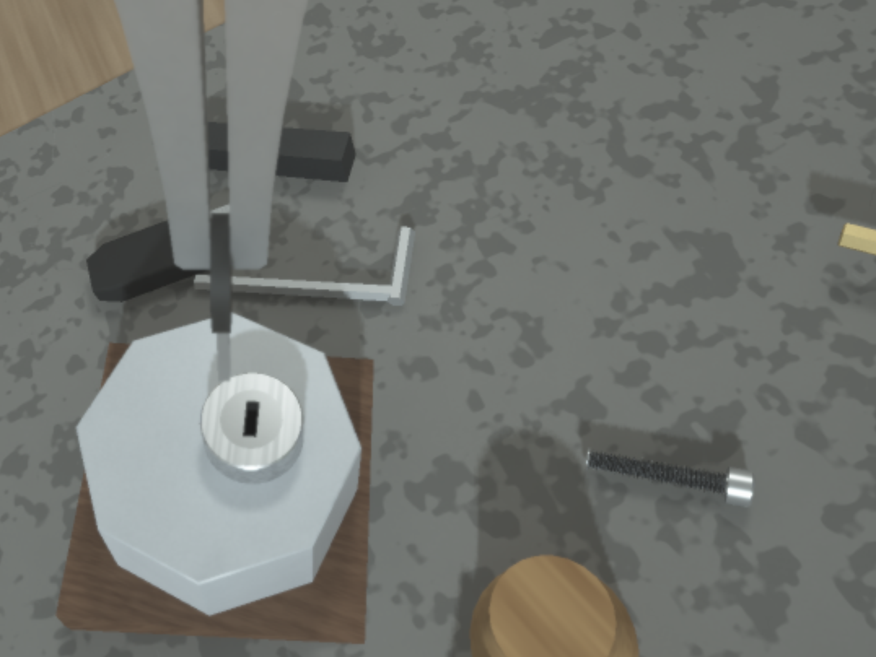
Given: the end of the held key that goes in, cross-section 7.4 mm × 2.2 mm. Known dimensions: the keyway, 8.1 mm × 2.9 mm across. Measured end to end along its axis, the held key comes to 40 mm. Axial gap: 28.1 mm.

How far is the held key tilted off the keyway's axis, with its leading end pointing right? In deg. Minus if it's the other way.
-4.0
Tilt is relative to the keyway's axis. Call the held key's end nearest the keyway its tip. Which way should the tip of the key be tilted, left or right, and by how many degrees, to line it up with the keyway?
Right, 4.0 degrees
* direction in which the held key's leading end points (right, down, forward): [0.00, 0.65, 0.76]
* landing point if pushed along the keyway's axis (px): x=234, y=432
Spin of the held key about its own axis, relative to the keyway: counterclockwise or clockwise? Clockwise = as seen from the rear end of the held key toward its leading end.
counterclockwise
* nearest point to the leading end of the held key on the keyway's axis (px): x=243, y=358
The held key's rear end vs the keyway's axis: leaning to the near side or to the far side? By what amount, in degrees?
far side, 5.8°
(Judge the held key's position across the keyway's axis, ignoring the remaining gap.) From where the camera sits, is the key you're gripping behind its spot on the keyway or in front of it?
In front
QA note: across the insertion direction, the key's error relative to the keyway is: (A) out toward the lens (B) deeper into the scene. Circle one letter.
A
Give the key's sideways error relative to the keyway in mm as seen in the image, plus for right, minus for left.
-4.0 mm
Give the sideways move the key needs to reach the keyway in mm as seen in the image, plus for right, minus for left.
+4.0 mm
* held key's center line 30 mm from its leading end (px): x=221, y=274
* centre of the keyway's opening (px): x=251, y=418
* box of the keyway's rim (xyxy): [242, 400, 260, 437]
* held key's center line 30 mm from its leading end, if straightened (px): x=211, y=291
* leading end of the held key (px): x=224, y=372
